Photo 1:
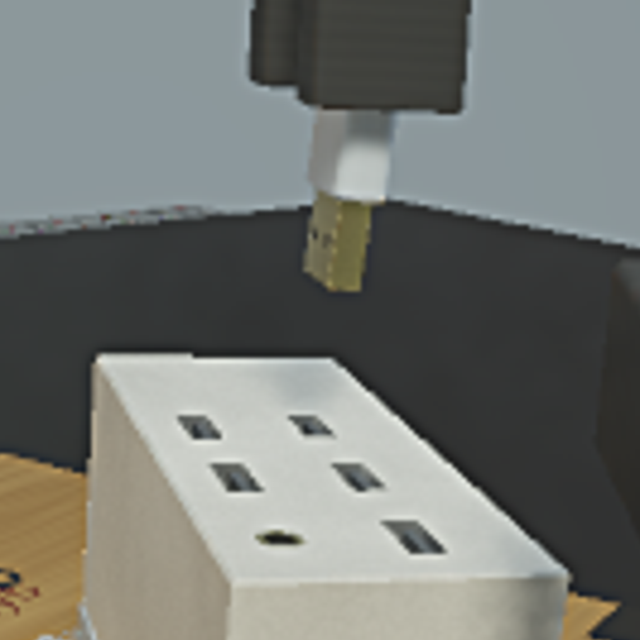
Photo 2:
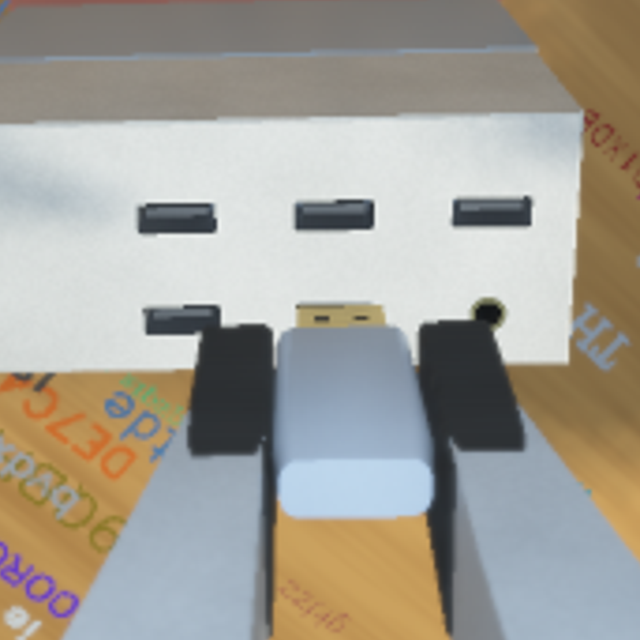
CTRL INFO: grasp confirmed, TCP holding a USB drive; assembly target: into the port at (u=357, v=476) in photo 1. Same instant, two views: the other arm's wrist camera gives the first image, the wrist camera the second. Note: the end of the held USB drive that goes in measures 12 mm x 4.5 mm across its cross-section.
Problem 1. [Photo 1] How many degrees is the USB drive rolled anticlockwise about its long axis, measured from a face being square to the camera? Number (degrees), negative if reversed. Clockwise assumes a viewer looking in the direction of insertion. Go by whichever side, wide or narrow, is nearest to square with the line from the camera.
17
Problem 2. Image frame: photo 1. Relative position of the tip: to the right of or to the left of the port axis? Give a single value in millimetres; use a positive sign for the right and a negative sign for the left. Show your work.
Tip at (331, 280), port at (357, 476)
Gap along the axis ≈ 27.3 mm
Pushed straight in, it lands at (315, 477)
Its miss has a component of 42.1 px to the left
Scale that way ≈ 7.35 px/mm
Offset = 42.1 / 7.35 = 5.7 mm
=> -5.7
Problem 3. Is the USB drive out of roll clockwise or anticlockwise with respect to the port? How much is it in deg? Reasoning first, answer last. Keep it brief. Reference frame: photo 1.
Across its tip, its midline runs from (315, 279) to (347, 282)
Matched to the port, that would run from (315, 279) to (347, 282)
So it's rolled about 0°
=> 0°
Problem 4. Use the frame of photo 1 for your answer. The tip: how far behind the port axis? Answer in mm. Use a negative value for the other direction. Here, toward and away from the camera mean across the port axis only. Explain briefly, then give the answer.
Photo 1: tip at (331, 280), port at (357, 476)
Photo 2: tip at (340, 320), port at (333, 215)
Let g be the gap along the axis, d the offset away from photo 1's camera, and s the offset to the right in photo 1
s ≈ -5.7 mm
In photo 1 it looks 25.5 mm out along the axis: 0.96 g + 0.3 d = 25.5
In photo 2 it looks -0.4 mm across the axis (right is positive): -0.93 d + 0.37 s = -0.4
Solving: g = 27.1 mm, d = -1.8 mm
=> -1.8
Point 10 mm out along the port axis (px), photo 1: (364, 406)
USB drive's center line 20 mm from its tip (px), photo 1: (352, 132)
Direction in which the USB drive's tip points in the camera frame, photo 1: [-0.12, 0.98, 0.17]
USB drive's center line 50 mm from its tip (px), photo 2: (354, 480)
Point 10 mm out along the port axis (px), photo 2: (335, 237)
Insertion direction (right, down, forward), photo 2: [0.00, -0.38, 0.92]
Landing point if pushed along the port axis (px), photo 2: (334, 252)
